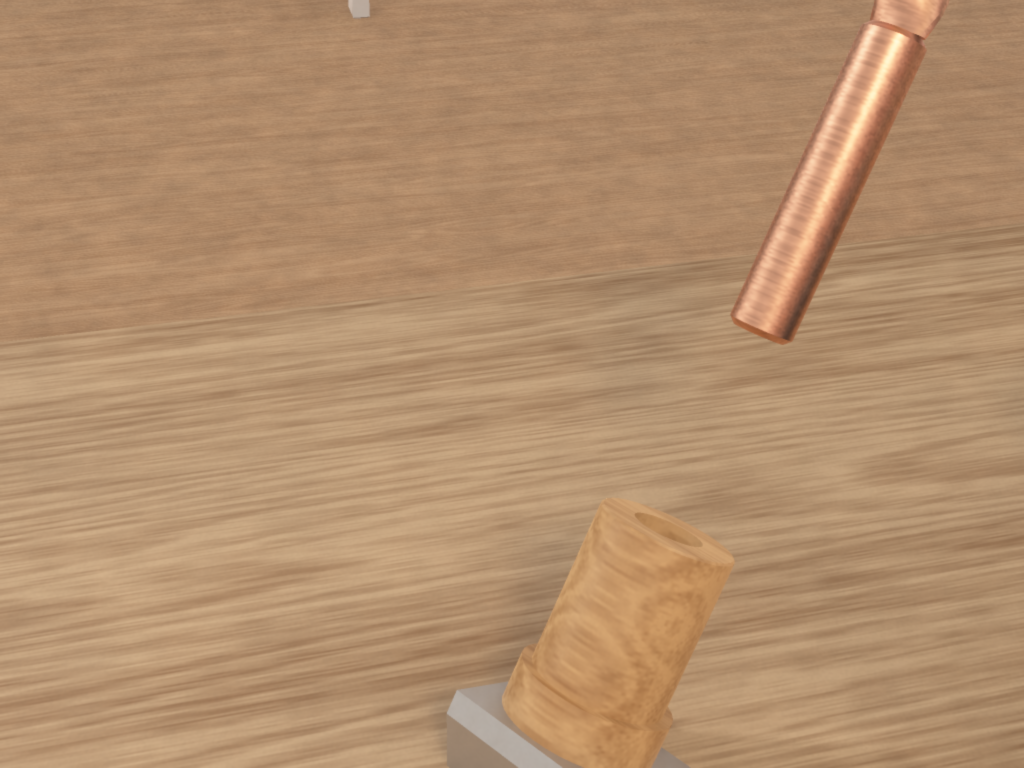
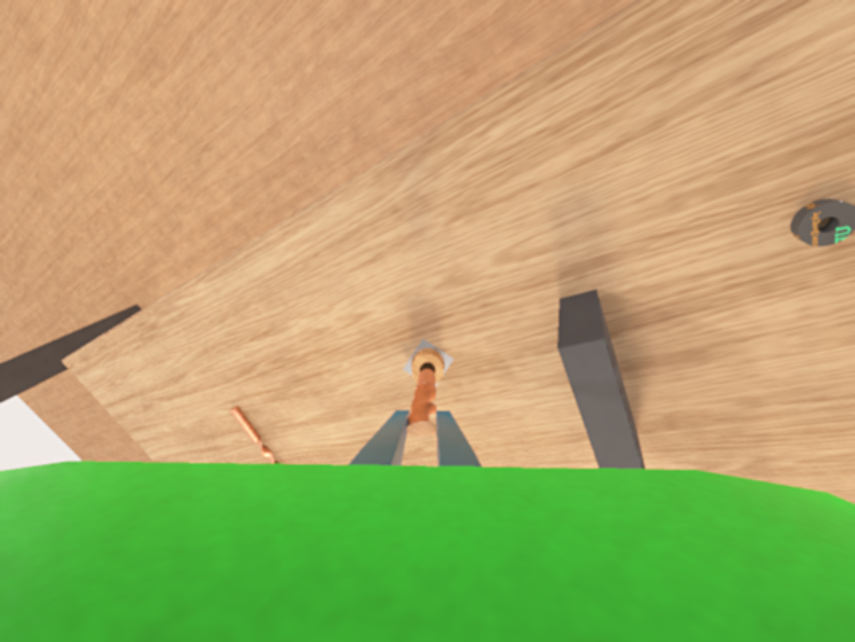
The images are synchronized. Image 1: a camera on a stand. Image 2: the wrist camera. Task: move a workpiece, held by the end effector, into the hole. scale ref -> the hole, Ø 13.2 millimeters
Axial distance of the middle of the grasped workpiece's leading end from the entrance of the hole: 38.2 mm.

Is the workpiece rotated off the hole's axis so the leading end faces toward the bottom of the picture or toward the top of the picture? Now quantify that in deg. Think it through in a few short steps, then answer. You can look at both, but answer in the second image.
Leading end at (426, 377)
50 mm back along its center line: (425, 390)
If it were straight, that would be at (425, 390)
The difference has a component of 0.0 px toward the top of the picture
At about 1.78 px/mm, that's 0.0 / 1.78 = 0.0 mm
Its back end leans asin(0.0 / 50) = 0° that way
Final answer: 0°

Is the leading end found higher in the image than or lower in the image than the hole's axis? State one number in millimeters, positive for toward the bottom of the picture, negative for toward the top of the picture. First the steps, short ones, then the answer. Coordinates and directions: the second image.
Leading end at (426, 377), hole at (427, 370)
Gap along the axis ≈ 38.2 mm
Pushed straight in, it lands at (427, 370)
Its miss has a component of 0.0 px toward the bottom of the picture
Scale that way ≈ 1.25 px/mm
Offset = 0.0 / 1.25 = 0.0 mm
Final answer: 0.0
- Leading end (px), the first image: (758, 334)
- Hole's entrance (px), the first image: (668, 529)
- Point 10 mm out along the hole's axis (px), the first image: (691, 479)
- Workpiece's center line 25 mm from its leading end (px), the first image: (819, 200)
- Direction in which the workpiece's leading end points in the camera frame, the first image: [-0.39, 0.91, 0.16]
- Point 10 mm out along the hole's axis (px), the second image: (427, 371)
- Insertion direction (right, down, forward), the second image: [0.01, 0.00, 1.00]
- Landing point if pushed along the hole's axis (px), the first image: (668, 529)
